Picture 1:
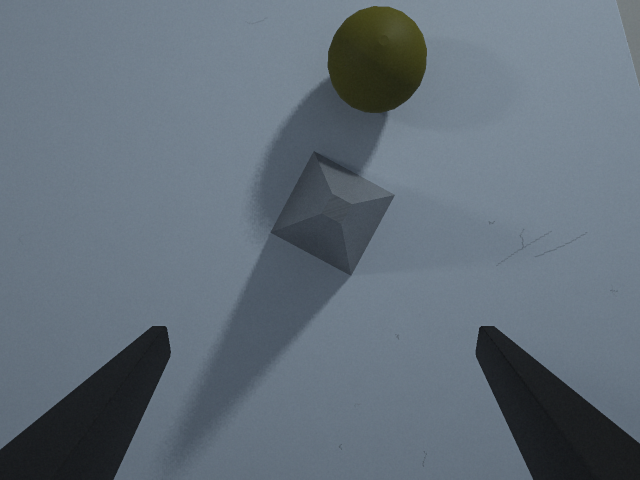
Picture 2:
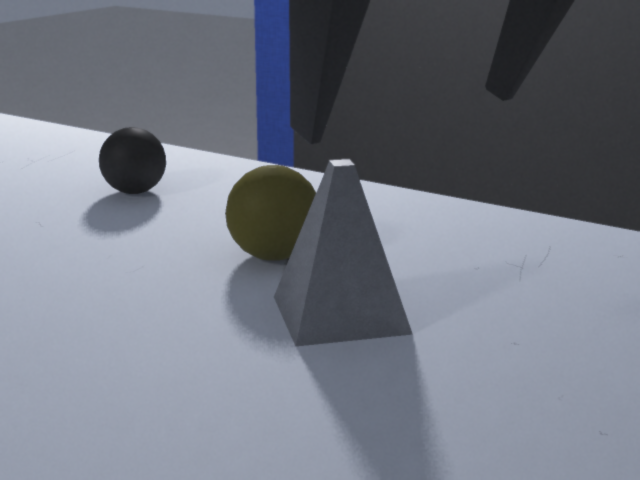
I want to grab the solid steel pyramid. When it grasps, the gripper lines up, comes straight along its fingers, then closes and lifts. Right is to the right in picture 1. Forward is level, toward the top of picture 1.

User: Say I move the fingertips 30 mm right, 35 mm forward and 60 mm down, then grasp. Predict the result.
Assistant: It slips out as the fingers close.

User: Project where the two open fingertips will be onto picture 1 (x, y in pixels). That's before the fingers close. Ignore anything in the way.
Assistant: [276, 232] and [495, 232]

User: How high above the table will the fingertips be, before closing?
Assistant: 45 mm

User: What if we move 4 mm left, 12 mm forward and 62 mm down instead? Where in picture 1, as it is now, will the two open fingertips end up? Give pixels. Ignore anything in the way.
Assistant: [206, 280] and [421, 280]

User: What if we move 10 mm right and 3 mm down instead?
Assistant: [201, 337] and [504, 337]

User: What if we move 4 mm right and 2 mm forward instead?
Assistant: [181, 332] and [489, 332]
